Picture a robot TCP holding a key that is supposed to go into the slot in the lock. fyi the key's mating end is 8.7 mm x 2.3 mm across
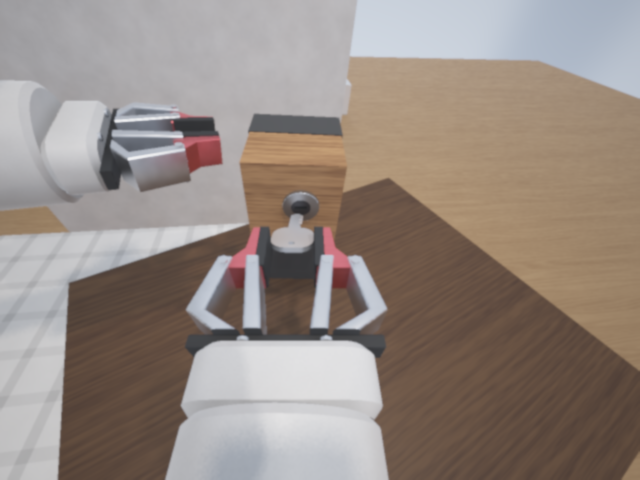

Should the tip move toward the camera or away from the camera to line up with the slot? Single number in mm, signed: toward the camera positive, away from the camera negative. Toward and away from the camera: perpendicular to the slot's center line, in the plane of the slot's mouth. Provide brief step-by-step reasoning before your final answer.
Tip at [297, 215], slot at [300, 207]
Gap along the axis ≈ 3.6 mm
Pushed straight in, it lands at [297, 212]
Its miss has a component of 4.5 px away from the camera
Scale that way ≈ 1.0 px/mm
Offset = 4.5 / 1.0 = 4.5 mm
So: 4.5
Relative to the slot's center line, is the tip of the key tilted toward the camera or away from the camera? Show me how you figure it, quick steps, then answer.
If it were straight, the key would be seen about 42° from end-on
It's seen about 24° from end-on
Its rear end leans 42 - 24 = 18° toward the camera, so its tip points away from the camera
So: away
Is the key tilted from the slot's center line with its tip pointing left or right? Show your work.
Tip at [297, 215]
30 mm back along its center line: [293, 234]
If it were straight, that would be at [296, 245]
The difference has a component of 2.8 px left
At about 1.51 px/mm, that's 2.8 / 1.51 = 1.9 mm
Its rear end leans asin(1.9 / 30) = 4° that way, so its tip points right
So: right
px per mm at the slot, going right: 1.3
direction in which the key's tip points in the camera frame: [0.05, -0.47, 0.88]
